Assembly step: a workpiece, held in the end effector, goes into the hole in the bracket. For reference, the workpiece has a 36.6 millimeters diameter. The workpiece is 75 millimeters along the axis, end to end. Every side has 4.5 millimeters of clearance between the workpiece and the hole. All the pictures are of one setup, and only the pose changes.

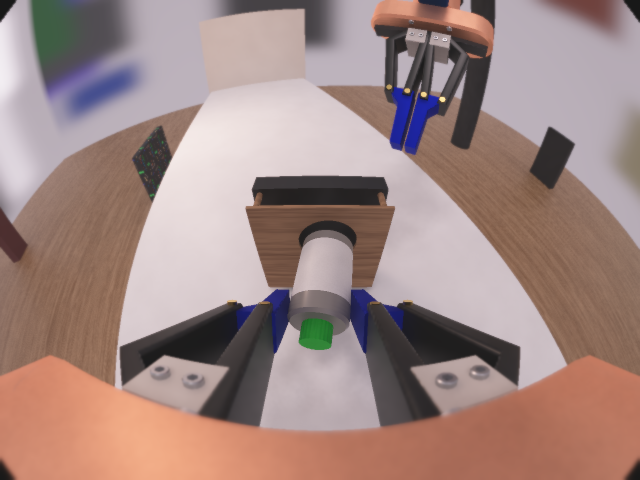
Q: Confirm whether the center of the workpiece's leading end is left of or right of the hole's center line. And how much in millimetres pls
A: 0.2 mm right
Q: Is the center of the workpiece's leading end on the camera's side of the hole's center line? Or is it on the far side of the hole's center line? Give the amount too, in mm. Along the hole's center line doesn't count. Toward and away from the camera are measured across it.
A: 5.1 mm to the camera's side
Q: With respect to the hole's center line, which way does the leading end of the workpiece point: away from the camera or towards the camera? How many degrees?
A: 3 degrees away
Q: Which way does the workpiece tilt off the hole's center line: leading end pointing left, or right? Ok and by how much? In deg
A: 7 degrees right
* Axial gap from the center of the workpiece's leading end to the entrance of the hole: 9.1 mm

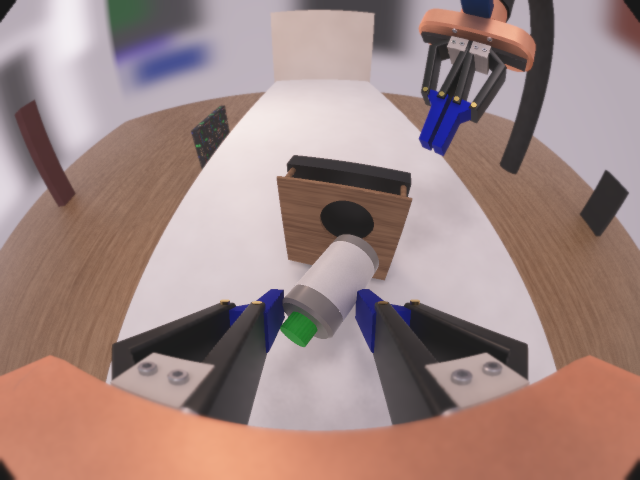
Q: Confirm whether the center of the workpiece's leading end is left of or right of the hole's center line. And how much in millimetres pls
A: 13.3 mm right
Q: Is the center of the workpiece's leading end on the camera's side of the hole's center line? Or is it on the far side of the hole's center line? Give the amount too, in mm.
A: 4.3 mm to the camera's side
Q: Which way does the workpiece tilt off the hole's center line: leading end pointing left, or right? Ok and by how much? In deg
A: 19 degrees right
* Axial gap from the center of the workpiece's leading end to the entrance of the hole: 32.9 mm

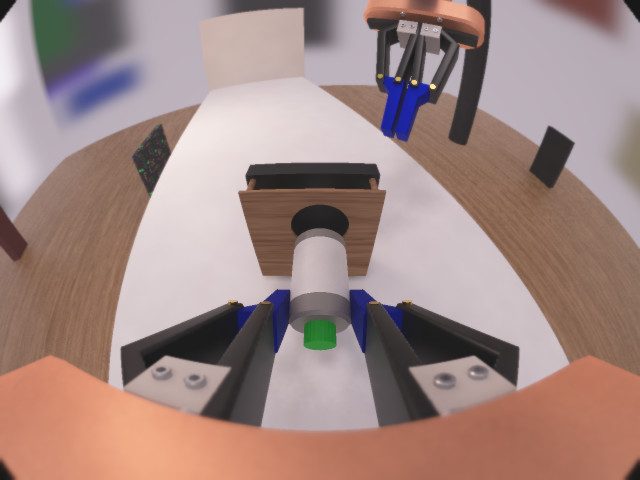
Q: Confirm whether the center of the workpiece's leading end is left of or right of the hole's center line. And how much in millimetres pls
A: 0.0 mm
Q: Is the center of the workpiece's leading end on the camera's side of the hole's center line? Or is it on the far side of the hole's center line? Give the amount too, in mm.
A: 0.0 mm
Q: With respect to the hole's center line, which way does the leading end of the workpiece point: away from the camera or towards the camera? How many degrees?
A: 0 degrees
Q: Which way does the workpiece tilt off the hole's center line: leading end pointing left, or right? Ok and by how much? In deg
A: 0 degrees
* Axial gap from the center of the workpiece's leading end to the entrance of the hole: 17.6 mm

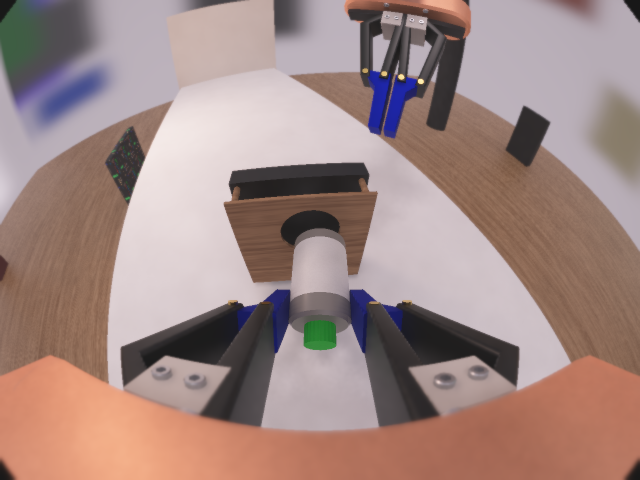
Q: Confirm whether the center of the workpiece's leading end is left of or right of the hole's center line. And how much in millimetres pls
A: 5.7 mm right
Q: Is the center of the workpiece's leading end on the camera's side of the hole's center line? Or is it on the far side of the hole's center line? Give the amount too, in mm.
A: 1.1 mm to the far side
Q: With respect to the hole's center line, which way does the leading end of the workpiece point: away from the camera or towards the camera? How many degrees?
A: 3 degrees away
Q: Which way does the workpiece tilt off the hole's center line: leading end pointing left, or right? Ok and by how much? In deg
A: 6 degrees right
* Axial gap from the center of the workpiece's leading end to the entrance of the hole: 11.7 mm

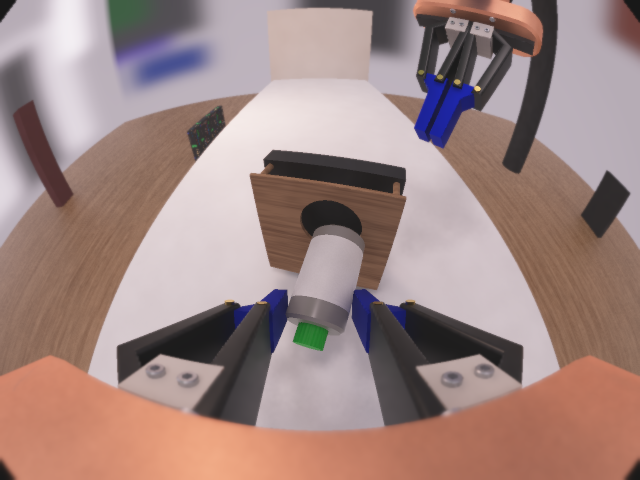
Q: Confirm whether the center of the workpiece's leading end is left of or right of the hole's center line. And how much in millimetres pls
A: 8.9 mm right
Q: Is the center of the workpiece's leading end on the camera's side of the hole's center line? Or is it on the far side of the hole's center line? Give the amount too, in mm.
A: 1.5 mm to the far side
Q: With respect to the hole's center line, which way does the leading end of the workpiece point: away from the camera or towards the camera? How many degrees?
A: 12 degrees towards
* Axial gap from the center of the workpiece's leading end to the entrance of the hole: 7.8 mm

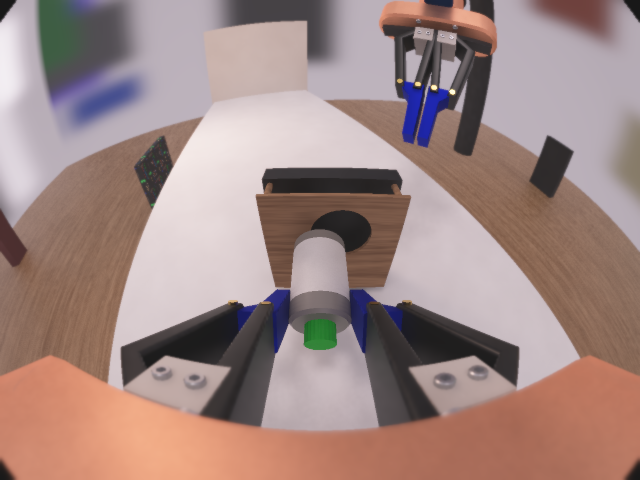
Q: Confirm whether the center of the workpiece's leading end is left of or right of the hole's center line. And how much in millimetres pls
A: 16.3 mm left
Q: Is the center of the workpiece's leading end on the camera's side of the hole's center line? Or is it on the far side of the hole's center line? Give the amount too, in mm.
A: 4.3 mm to the far side
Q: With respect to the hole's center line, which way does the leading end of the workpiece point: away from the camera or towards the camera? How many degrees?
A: 2 degrees towards
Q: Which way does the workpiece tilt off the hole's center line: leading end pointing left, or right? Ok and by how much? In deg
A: 0 degrees
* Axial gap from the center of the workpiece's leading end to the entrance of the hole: 6.0 mm

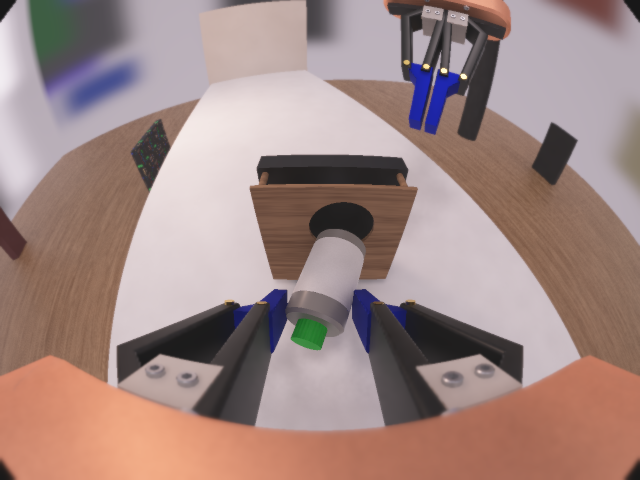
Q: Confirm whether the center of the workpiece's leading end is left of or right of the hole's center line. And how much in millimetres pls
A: 1.3 mm left
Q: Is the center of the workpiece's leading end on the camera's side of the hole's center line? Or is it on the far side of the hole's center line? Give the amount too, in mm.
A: 12.7 mm to the far side
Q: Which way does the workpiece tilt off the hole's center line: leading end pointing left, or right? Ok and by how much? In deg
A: 18 degrees right
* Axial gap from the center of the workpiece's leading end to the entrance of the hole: 5.2 mm
